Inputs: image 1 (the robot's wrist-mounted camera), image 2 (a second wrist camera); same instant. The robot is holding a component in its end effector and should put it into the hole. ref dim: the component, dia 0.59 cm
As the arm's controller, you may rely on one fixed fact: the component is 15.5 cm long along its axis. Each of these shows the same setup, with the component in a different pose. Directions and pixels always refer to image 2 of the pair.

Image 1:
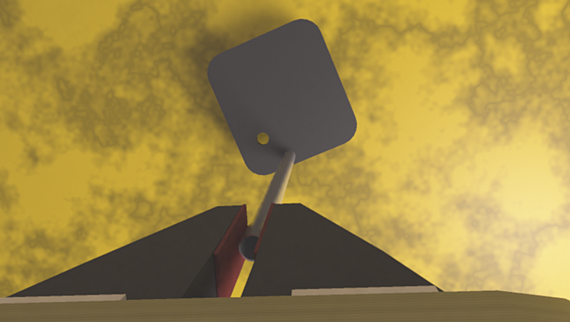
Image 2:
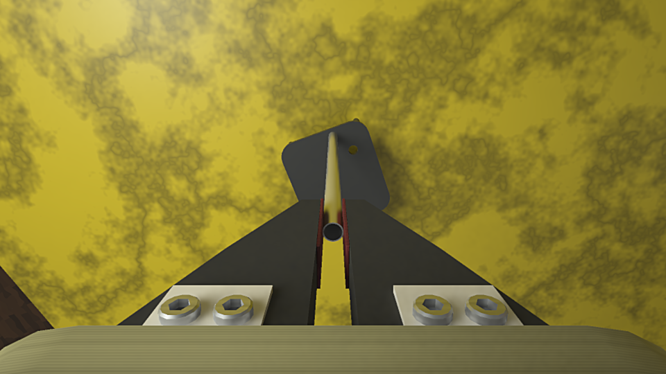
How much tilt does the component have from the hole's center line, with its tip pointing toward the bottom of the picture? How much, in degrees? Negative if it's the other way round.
0.0

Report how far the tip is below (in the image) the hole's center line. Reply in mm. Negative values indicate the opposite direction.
-10

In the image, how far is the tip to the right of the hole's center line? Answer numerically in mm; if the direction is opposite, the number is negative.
-14

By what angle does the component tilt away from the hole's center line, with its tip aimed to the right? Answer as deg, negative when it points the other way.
0.0
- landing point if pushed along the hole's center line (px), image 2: (332, 136)
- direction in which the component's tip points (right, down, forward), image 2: [0.00, -0.31, 0.95]

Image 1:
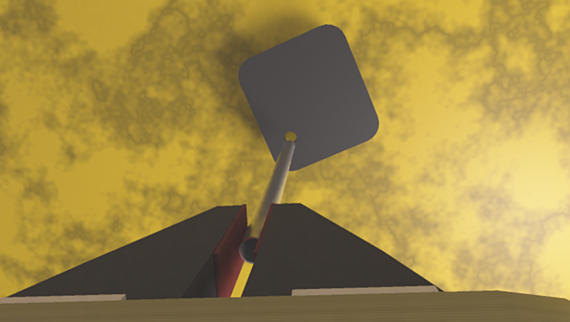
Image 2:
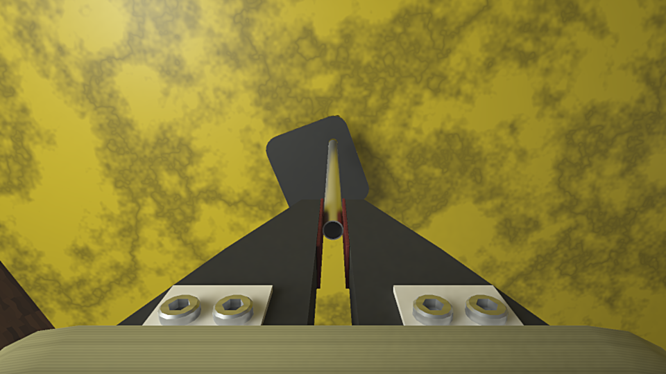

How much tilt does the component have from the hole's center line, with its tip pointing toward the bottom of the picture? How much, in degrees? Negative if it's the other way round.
0.0

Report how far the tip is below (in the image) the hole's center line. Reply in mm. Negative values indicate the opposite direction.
-2

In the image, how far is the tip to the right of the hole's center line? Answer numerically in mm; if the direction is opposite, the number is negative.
0

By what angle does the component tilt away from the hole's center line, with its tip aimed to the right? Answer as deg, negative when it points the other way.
0.0
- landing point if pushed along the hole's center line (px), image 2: (333, 140)
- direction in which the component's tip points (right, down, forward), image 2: [0.00, -0.27, 0.96]
